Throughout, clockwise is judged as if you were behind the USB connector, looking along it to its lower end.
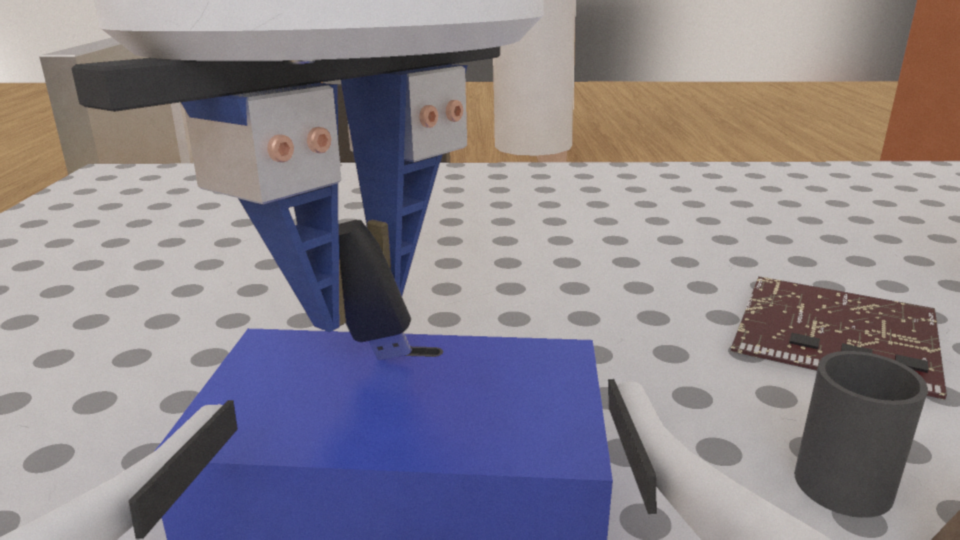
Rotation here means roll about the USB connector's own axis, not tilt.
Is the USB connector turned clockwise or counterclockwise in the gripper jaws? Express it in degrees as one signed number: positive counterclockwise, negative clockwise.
+30
